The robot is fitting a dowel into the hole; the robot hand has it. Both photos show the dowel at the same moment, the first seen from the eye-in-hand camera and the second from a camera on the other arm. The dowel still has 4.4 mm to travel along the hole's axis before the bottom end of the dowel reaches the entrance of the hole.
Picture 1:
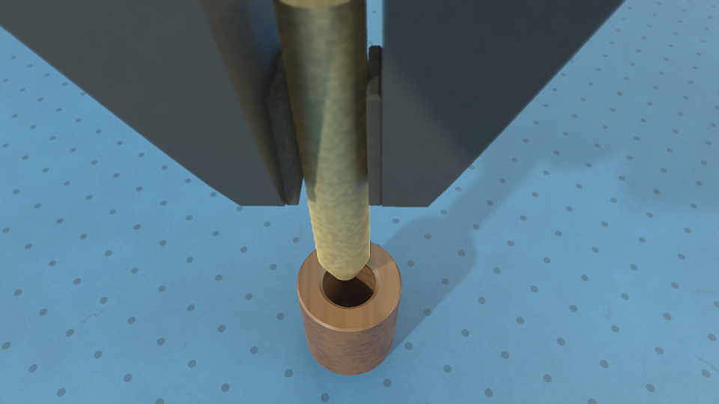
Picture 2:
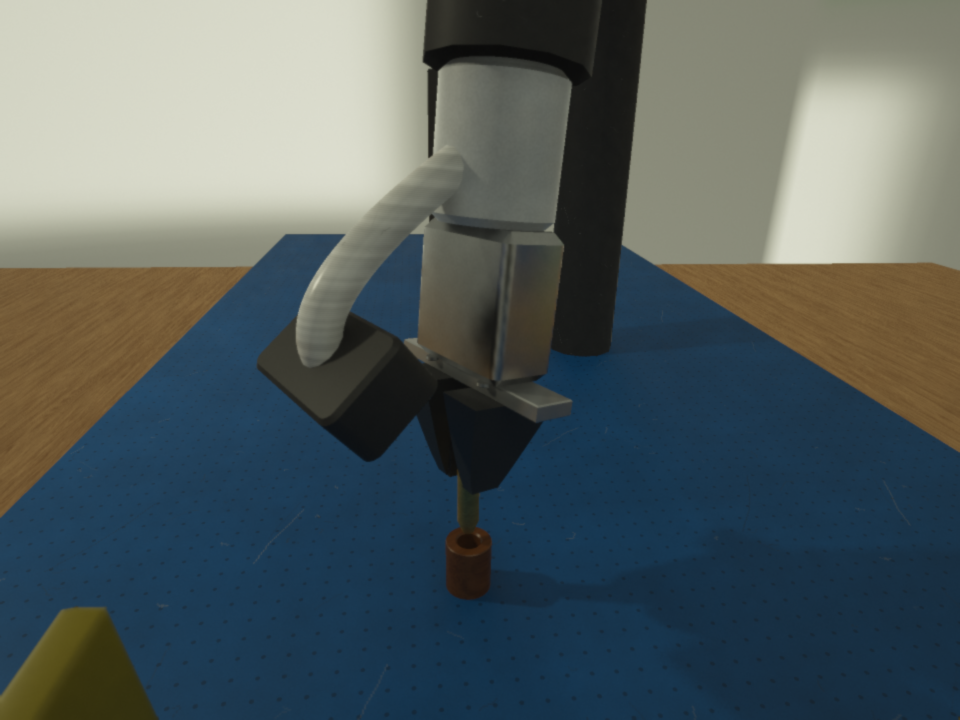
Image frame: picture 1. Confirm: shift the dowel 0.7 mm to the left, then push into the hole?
Not yet. That move goes the wrong way. Move the dowel 0.7 mm to the right. Then guide it straight in.
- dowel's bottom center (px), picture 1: (345, 268)
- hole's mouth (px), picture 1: (349, 280)
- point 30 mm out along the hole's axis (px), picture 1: (347, 173)
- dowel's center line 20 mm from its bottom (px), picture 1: (338, 197)
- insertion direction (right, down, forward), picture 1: [0.00, 0.62, 0.79]
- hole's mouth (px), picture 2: (468, 540)
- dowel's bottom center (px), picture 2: (468, 530)
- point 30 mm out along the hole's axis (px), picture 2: (469, 479)
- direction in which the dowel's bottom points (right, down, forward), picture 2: [-0.01, 0.94, 0.35]
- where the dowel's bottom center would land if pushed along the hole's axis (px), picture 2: (467, 539)
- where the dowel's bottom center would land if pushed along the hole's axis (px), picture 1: (345, 280)

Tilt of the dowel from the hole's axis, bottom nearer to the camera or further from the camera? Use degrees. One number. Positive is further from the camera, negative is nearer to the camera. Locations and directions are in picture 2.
-2

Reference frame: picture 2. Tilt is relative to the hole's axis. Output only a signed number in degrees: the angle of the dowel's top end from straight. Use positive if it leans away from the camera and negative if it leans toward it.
2
